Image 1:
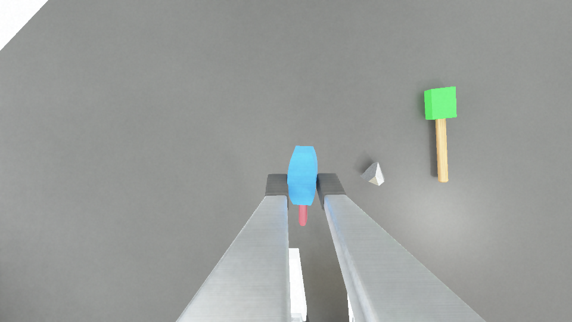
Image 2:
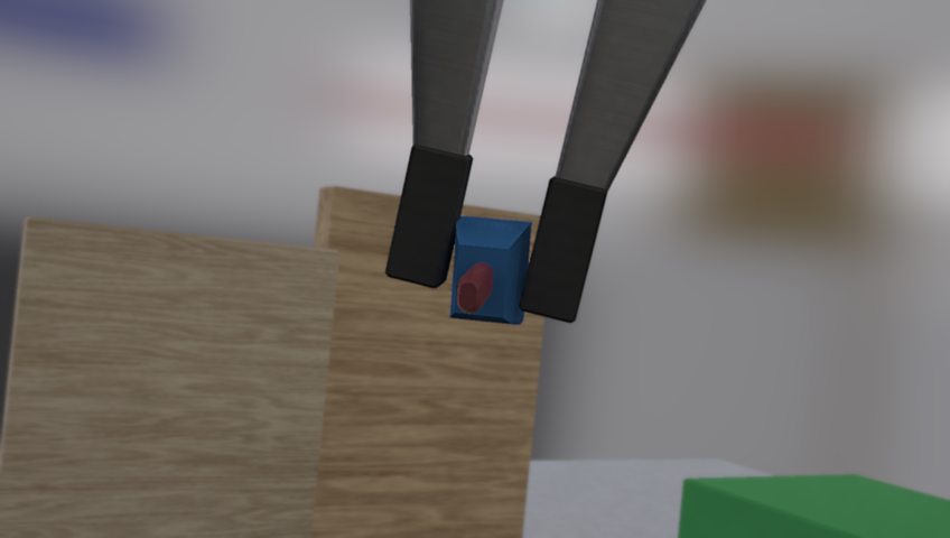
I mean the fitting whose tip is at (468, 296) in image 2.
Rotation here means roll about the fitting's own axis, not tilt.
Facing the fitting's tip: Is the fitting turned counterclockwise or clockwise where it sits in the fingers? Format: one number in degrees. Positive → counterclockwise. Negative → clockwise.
9

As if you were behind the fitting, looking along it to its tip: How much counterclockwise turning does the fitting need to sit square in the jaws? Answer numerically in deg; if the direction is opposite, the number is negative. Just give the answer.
9

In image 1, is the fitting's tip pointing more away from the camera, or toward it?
away
